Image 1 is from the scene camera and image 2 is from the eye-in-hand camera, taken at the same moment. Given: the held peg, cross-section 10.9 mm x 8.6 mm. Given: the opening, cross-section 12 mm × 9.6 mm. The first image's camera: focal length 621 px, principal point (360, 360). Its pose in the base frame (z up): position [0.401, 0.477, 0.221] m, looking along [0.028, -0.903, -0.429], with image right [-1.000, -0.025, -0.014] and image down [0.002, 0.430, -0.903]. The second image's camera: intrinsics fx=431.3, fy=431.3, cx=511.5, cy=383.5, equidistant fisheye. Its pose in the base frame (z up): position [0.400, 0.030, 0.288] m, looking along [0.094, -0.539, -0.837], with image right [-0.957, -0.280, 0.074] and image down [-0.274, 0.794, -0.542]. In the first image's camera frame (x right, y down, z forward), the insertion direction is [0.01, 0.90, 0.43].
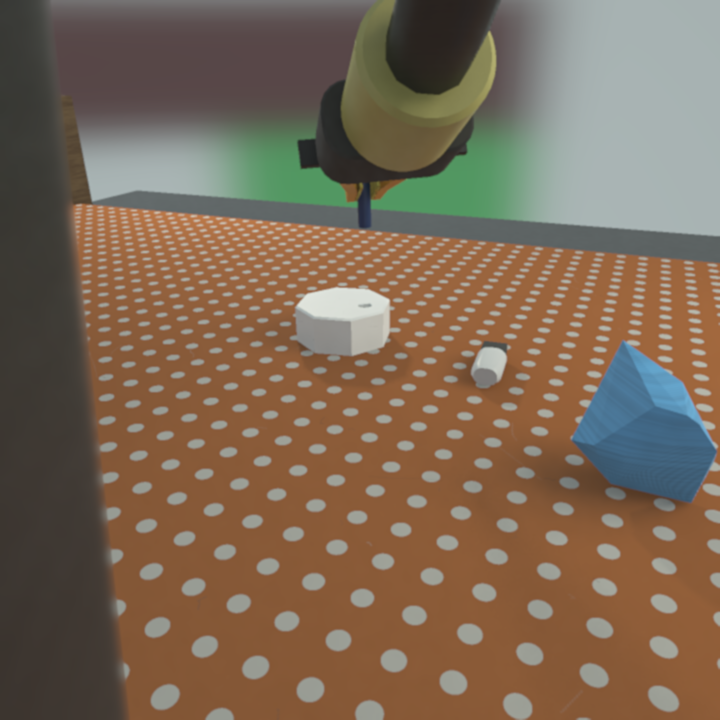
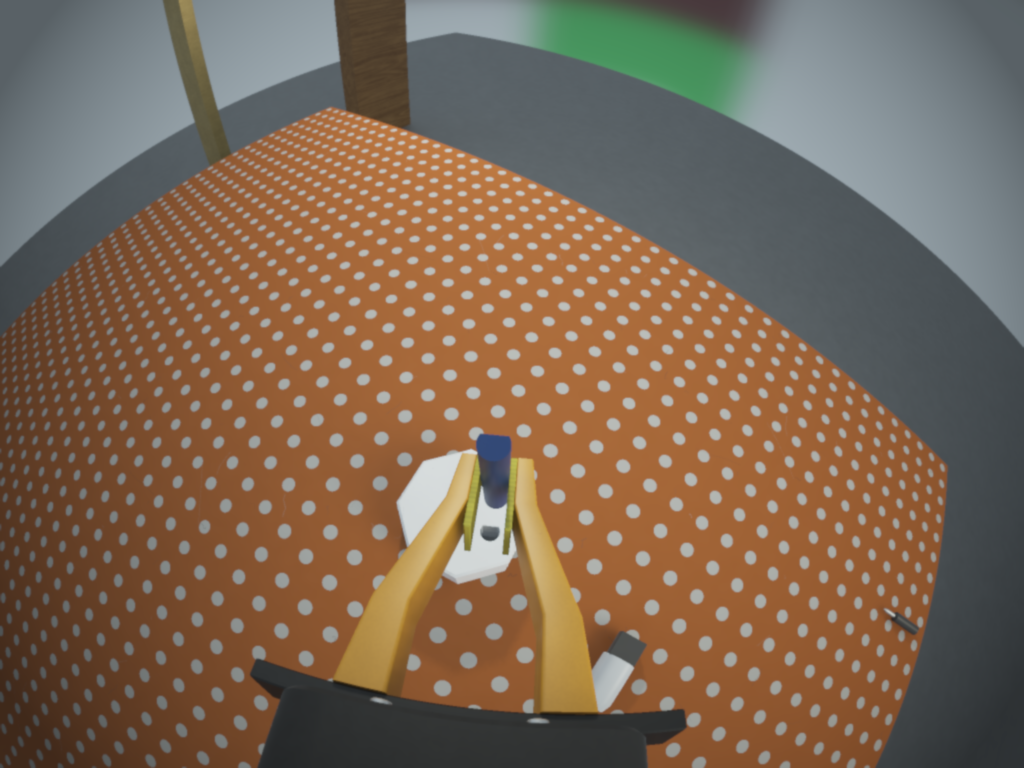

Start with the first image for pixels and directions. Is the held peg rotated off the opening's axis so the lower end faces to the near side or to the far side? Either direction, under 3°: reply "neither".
Far side
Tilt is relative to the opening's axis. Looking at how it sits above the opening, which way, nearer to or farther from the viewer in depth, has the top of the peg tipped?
Toward the viewer
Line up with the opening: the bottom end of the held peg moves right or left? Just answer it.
Left
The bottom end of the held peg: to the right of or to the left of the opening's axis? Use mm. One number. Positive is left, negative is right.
-1.0
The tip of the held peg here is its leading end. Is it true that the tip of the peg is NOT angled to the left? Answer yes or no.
yes
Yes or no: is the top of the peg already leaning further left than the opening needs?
yes
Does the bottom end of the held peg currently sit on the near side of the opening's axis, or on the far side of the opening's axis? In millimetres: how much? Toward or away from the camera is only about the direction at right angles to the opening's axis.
Far side, 0.2 mm
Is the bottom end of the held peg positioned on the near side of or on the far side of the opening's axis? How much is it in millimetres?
Far side, 0.2 mm
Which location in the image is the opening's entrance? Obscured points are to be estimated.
(364, 305)
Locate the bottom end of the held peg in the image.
(365, 226)
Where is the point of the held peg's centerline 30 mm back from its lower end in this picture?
(363, 189)
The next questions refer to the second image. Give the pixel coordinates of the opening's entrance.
(489, 531)
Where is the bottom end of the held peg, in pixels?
(496, 497)
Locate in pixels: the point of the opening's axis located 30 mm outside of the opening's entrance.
(491, 519)
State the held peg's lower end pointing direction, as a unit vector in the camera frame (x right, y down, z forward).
[-0.02, 0.48, 0.88]
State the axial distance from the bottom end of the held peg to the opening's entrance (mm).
68.5 mm
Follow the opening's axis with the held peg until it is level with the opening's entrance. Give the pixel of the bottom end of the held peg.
(491, 531)
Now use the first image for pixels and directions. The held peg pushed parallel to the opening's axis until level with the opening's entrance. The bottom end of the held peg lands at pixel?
(365, 305)
